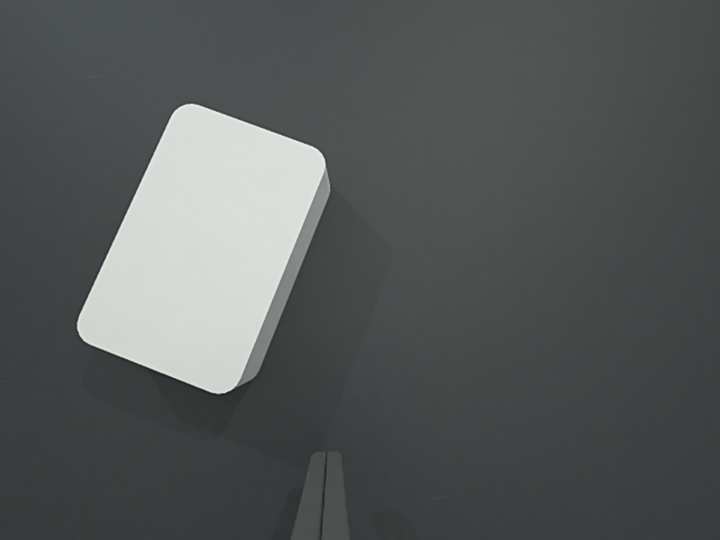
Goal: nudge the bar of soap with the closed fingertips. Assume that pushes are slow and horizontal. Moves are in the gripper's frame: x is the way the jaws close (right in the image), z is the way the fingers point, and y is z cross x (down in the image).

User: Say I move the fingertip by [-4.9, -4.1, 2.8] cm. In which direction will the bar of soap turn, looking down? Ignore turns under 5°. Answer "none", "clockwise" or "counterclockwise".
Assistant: clockwise
